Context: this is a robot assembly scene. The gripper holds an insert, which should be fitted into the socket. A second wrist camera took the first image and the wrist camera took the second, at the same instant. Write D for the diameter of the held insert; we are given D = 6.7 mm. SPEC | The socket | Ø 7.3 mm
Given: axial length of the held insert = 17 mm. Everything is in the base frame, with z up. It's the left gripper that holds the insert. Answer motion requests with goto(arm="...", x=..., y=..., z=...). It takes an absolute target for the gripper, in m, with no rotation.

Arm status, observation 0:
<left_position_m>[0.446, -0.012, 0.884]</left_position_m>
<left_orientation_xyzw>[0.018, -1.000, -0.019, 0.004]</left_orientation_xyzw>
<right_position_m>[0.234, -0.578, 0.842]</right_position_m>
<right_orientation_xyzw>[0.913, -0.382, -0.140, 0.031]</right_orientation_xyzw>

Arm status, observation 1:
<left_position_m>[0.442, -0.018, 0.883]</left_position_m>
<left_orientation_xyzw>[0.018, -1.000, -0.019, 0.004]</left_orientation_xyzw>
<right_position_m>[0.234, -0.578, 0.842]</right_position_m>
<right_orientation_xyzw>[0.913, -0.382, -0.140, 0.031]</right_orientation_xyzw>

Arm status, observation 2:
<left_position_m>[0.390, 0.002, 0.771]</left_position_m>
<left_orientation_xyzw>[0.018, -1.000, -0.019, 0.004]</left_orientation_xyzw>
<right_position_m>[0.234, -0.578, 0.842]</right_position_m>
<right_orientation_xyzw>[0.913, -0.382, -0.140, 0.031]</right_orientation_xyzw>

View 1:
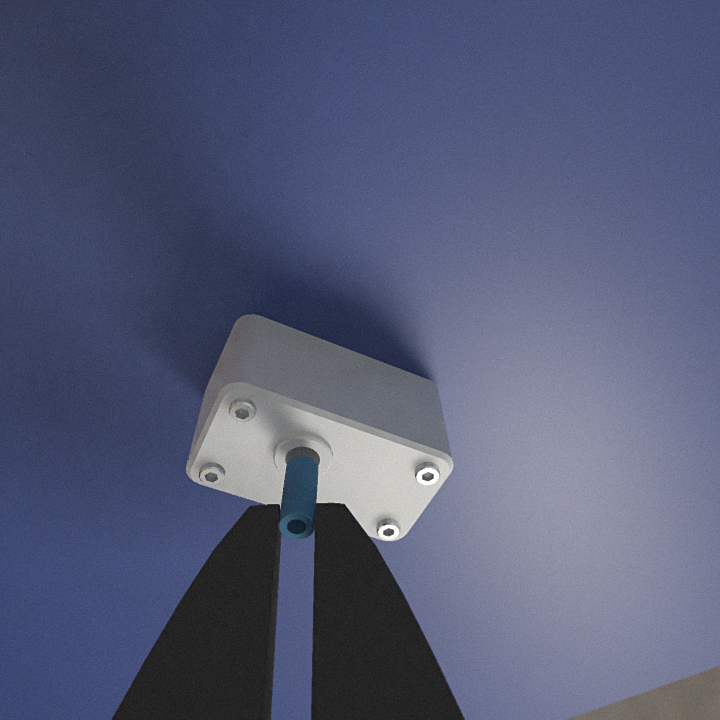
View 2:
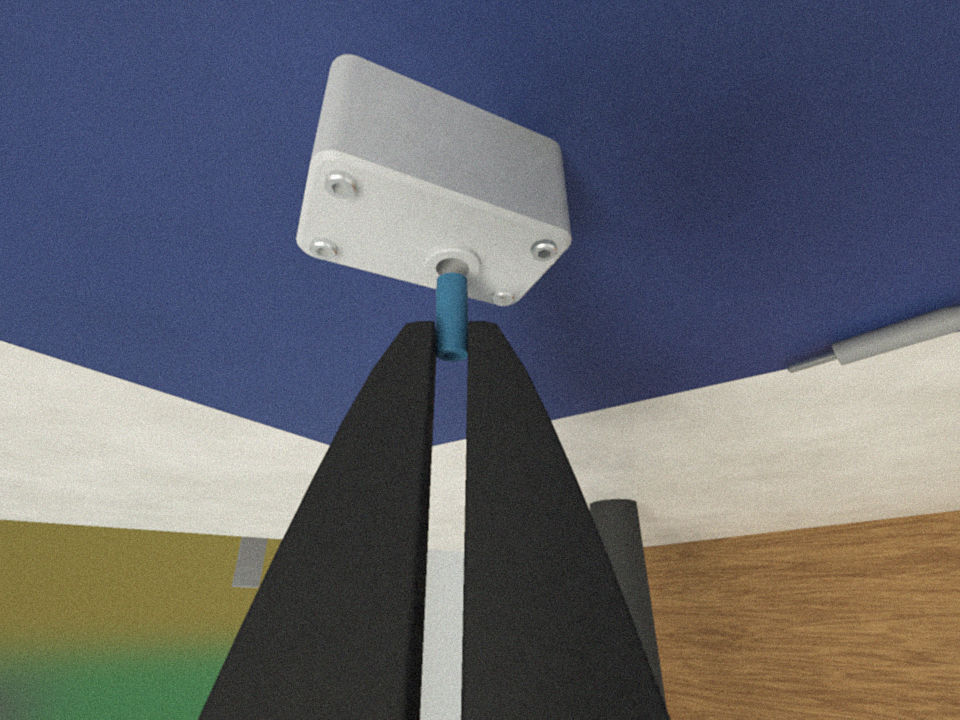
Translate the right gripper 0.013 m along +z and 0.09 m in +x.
goto(arm="right", x=0.324, y=-0.578, z=0.855)
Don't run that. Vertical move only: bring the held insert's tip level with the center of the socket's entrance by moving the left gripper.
goto(arm="left", x=0.390, y=0.002, z=0.768)
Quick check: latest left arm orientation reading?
[0.018, -1.000, -0.019, 0.004]
